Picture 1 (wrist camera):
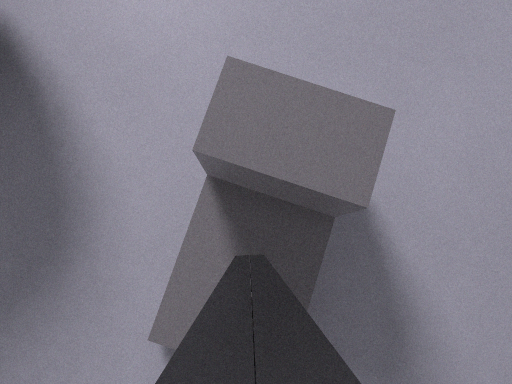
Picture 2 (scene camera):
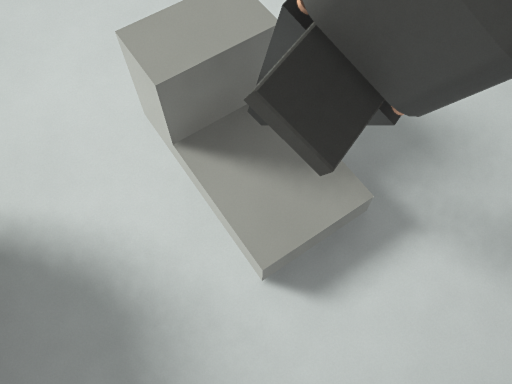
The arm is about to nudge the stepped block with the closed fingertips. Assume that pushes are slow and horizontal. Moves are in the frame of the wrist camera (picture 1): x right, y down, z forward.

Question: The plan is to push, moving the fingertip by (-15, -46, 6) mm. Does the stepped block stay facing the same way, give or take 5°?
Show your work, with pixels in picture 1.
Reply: The push goes from (249, 263) to (206, 126).
In picture 1, it goes mostly up.
The center of mass is at (270, 198). Projected to the push's height, it's at (275, 188).
The push's line passes left of the center of mass.
Pushing up, left of the center of mass, turns it clockwise.
Answer: No

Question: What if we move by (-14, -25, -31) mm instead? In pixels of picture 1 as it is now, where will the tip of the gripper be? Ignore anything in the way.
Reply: (187, 184)

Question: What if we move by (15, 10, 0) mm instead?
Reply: (294, 293)

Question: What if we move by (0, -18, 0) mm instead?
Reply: (249, 208)

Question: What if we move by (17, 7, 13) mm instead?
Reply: (297, 274)

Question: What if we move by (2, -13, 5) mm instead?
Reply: (255, 223)
